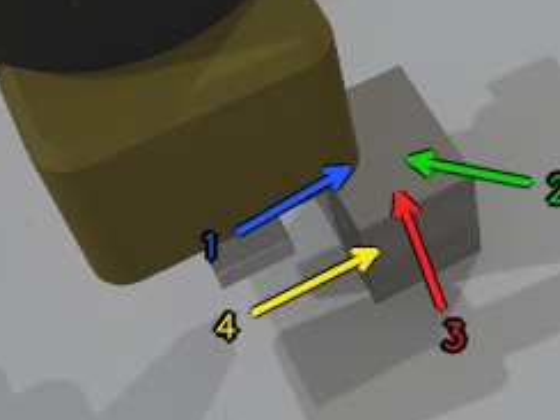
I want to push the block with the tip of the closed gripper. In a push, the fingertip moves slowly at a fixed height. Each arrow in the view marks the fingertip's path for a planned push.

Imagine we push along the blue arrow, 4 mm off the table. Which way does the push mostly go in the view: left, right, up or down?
right

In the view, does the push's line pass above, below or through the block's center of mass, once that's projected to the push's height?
Above it

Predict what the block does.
It slides, and turns clockwise by about 30° (seen from above).
